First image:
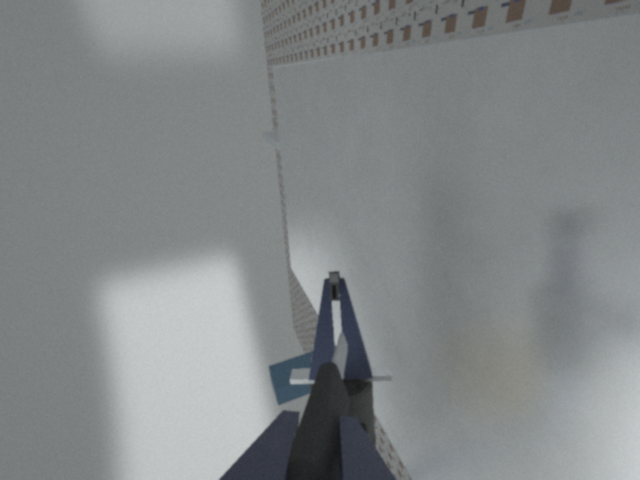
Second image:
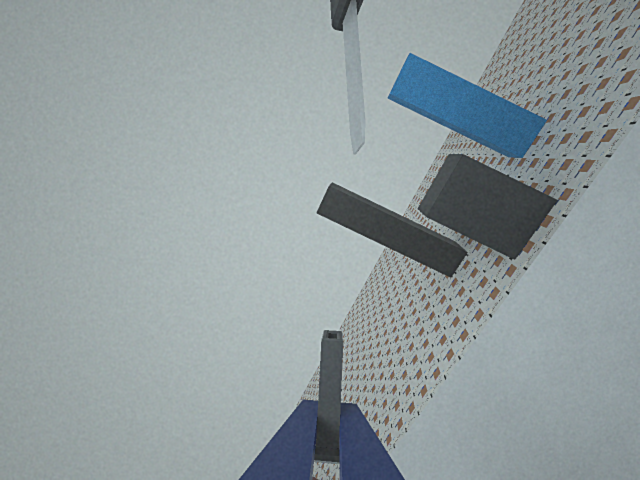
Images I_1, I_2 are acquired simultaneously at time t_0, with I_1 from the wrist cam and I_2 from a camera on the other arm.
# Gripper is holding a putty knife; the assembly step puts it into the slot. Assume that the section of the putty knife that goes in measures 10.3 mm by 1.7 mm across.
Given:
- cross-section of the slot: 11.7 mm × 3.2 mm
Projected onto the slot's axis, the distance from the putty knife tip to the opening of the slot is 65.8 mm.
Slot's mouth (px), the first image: (334, 291)
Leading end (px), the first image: (344, 338)
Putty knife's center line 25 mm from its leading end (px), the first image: (340, 354)
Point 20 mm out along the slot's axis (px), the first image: (334, 299)
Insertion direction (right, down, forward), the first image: [0.05, -0.11, 0.99]
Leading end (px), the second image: (358, 148)
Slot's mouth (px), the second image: (332, 334)
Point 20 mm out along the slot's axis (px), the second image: (335, 279)
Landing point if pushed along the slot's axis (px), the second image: (350, 342)
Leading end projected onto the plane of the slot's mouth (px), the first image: (342, 304)
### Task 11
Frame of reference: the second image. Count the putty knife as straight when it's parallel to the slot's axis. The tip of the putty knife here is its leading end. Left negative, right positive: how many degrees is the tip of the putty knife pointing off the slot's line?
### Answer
6°
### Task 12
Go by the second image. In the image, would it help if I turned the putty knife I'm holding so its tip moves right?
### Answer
No
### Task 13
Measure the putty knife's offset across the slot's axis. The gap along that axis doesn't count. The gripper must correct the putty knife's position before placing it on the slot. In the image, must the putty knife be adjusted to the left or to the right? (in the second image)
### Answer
To the left
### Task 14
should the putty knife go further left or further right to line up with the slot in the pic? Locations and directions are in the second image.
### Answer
further left
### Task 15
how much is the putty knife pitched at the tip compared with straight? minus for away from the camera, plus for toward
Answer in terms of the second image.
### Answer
+4°
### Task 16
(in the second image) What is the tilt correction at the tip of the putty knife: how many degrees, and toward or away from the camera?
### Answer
4° away from the camera
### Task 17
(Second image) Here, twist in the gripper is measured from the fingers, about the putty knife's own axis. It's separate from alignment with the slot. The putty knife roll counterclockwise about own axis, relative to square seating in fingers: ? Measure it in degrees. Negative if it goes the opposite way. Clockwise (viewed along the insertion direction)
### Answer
25
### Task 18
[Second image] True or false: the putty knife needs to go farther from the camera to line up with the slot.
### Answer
True
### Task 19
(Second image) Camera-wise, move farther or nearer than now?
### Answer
Farther
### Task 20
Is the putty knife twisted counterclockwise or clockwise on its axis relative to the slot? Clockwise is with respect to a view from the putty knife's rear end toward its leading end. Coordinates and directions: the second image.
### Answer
Counterclockwise
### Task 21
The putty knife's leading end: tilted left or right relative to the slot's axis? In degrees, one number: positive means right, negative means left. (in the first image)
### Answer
6
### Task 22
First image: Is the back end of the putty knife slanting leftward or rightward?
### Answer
It slants leftward.
